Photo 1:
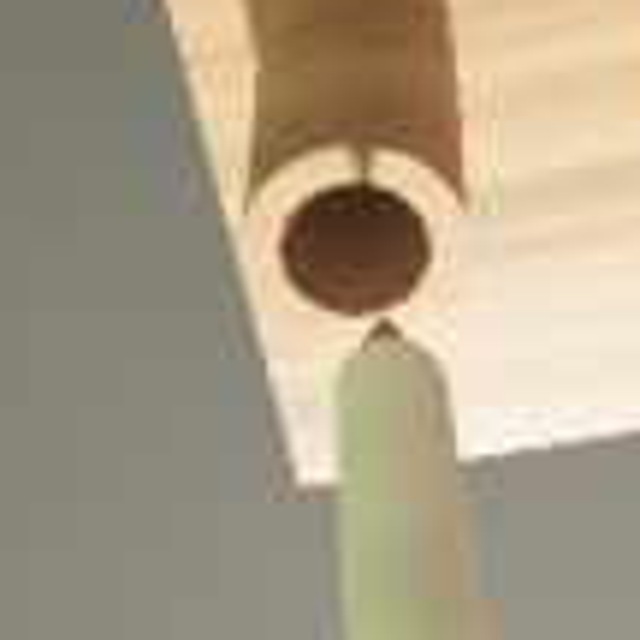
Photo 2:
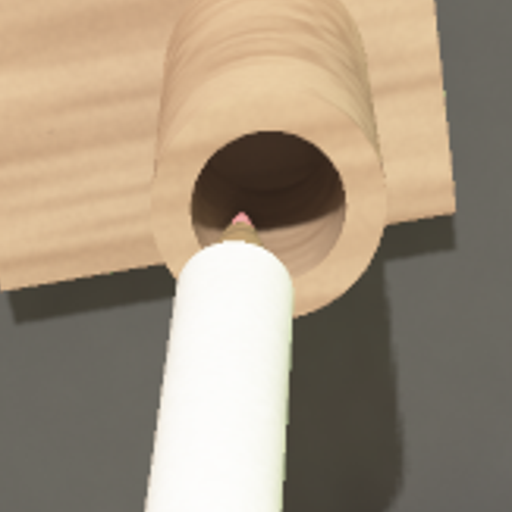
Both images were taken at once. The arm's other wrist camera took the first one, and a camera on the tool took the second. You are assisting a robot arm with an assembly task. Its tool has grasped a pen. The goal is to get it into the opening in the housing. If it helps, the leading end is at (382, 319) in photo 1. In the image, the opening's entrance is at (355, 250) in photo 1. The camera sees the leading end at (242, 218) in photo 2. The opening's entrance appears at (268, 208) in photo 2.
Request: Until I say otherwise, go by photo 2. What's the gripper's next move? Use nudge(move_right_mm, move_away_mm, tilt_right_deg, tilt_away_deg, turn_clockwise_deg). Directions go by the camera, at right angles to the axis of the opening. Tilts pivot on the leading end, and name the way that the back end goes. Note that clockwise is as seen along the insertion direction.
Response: nudge(2.2, 2.1, 3, -6, 0)
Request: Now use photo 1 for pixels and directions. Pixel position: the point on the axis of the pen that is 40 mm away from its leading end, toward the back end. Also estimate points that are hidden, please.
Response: (410, 574)
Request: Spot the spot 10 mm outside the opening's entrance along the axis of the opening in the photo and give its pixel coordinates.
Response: (354, 311)
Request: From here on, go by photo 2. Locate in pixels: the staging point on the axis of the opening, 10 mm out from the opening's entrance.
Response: (269, 252)
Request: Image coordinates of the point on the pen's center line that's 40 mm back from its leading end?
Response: (215, 493)
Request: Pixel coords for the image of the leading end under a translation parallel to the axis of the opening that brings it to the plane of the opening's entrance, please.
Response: (242, 184)
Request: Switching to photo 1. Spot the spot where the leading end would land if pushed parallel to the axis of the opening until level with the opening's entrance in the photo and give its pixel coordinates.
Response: (381, 270)
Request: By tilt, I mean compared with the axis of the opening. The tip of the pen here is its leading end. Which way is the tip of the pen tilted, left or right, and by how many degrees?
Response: Left, 2 degrees
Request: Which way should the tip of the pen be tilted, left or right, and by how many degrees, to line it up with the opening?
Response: Right, 2 degrees
